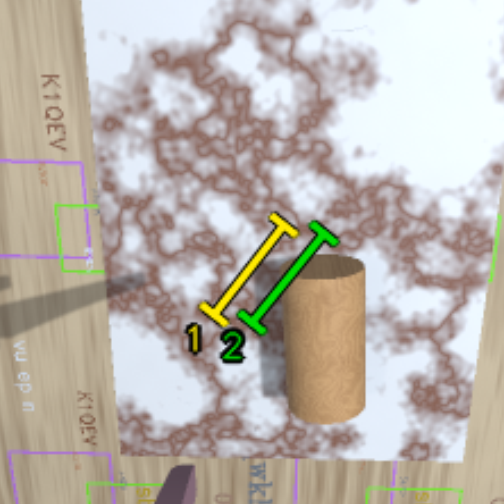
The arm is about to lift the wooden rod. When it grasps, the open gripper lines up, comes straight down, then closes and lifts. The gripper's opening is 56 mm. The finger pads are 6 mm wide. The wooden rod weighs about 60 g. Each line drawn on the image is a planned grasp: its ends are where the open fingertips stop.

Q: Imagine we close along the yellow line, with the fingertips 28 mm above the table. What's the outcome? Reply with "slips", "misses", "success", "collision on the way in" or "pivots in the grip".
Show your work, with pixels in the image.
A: Open fingertips: (214, 314) and (283, 225)
Way in: clear.
Between the pads: nothing. They close 10 mm to the side of it.
Answer: misses
